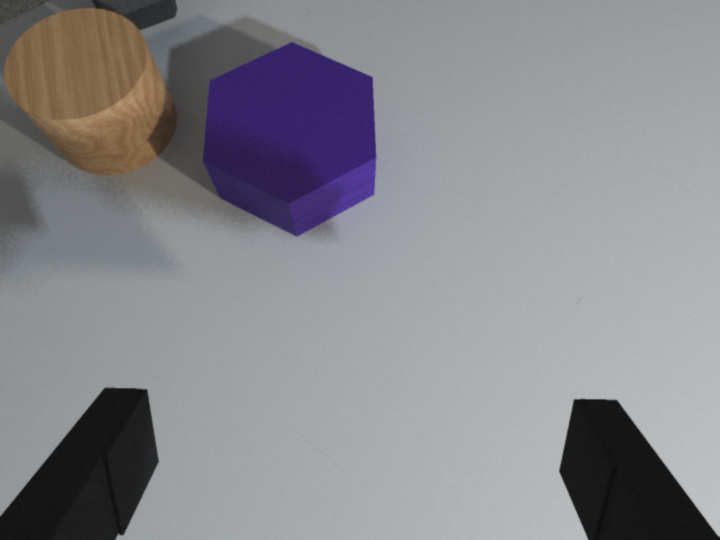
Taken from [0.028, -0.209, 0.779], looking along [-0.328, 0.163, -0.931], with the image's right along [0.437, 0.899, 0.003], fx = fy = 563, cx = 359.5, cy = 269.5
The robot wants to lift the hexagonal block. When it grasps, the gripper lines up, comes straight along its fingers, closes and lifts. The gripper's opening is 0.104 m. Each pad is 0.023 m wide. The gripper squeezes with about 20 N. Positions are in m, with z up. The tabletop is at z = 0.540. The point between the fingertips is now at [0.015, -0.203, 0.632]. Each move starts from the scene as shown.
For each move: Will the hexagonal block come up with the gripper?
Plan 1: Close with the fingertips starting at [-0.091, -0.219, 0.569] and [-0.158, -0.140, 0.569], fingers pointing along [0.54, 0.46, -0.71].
Yes.
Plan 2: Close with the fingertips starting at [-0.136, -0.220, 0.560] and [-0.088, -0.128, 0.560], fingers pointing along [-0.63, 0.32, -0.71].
Yes.
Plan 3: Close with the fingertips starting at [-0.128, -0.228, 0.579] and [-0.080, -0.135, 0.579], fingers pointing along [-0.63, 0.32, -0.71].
No.
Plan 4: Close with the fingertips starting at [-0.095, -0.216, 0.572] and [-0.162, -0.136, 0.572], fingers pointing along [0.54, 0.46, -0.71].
Yes.
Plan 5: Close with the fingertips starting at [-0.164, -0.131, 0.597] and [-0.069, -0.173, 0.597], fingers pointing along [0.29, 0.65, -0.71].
No.
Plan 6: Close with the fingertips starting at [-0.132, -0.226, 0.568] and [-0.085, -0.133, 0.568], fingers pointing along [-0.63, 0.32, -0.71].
Yes.
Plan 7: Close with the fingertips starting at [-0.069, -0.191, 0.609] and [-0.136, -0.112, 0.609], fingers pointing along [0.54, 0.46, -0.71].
No.
